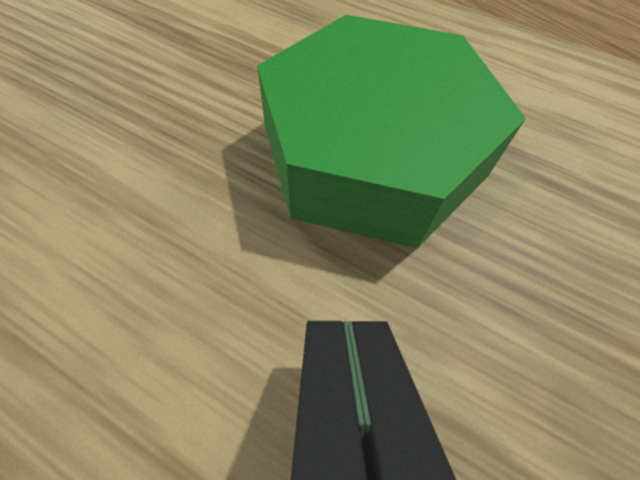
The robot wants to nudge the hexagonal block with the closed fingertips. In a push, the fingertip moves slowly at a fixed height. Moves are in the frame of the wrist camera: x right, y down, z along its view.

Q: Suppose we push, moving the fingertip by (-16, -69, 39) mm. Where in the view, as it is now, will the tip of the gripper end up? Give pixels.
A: (293, 126)

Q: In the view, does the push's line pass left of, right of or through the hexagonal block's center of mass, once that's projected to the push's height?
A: Left of it

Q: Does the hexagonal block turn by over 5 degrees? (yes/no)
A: yes

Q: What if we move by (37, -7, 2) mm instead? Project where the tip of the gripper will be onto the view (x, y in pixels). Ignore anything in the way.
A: (485, 318)

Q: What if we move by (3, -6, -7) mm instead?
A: (361, 328)
